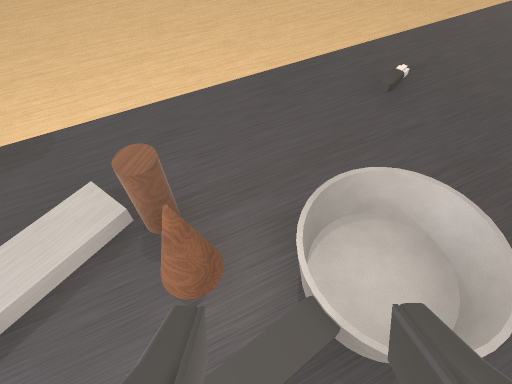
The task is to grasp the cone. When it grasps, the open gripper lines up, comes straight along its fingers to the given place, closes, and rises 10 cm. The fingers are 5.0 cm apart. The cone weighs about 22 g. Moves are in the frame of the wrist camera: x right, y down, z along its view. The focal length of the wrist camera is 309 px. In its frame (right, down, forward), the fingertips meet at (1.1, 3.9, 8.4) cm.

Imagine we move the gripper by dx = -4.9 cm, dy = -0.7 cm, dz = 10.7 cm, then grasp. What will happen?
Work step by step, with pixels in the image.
Open fingertips: (155, 243) and (235, 242)
Their height above the table: 2.7 cm
Way in: clear.
The fingers overlap it by 2.4 cm from their tips.
Width at the pads: 3.0 cm
Once gripped, the pads press on it about 15° from head-on.
Weight: about 22 g
Center of mass: (186, 255)
The pads can hold that.
Answer: It's held firmly, and lifts cleanly.
